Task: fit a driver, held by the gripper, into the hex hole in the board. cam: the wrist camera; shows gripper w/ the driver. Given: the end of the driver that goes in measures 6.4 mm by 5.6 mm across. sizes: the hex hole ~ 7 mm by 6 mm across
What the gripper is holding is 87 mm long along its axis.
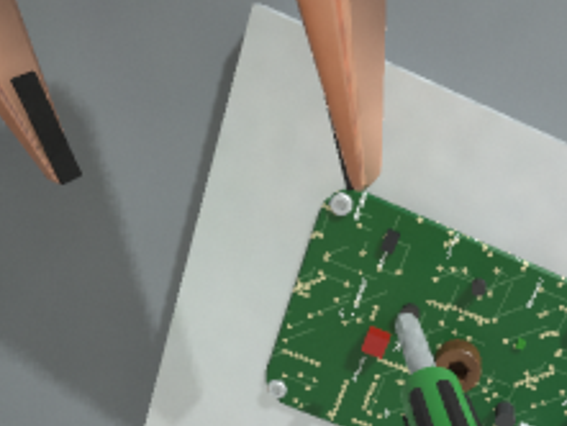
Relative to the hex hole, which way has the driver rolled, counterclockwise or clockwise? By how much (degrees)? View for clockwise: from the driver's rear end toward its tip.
Can't tell exactly from this view: somewhere between 11 degrees clockwise and 20 degrees counterclockwise. I'd look again from closer, or from another side.

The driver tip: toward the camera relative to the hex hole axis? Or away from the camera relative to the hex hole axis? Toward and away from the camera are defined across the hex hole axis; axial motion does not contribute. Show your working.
Tip at (406, 322), hex hole at (456, 372)
Gap along the axis ≈ 20.6 mm
Pushed straight in, it lands at (412, 297)
Its miss has a component of 68.3 px toward the camera
Scale that way ≈ 3.16 px/mm
Offset = 68.3 / 3.16 = 21.6 mm
=> toward

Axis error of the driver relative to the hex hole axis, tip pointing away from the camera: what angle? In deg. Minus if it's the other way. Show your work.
Tip at (406, 322)
30 mm back along its center line: (426, 379)
If it were straight, that would be at (395, 368)
The difference has a component of 8.4 px away from the camera
At about 3.96 px/mm, that's 8.4 / 3.96 = 2.1 mm
Its rear end leans asin(2.1 / 30) = 4° that way, so its tip points toward the camera
=> -4

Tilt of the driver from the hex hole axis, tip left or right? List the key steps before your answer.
Tip at (406, 322)
30 mm back along its center line: (426, 379)
If it were straight, that would be at (395, 368)
The difference has a component of 32.0 px right
At about 4.36 px/mm, that's 32.0 / 4.36 = 7.3 mm
Its rear end leans asin(7.3 / 30) = 14° that way, so its tip points left
=> left
